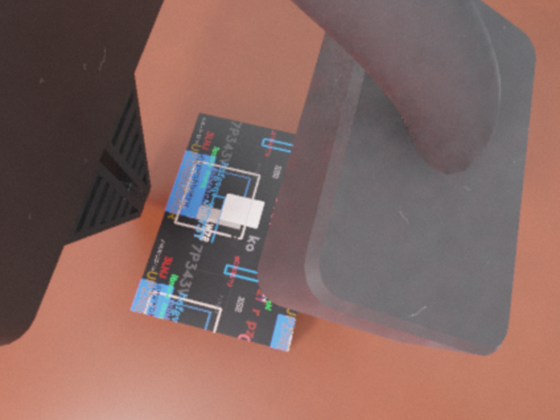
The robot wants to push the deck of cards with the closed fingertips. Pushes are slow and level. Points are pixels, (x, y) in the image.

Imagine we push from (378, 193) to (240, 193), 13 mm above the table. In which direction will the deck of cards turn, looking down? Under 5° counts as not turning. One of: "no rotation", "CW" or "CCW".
CCW
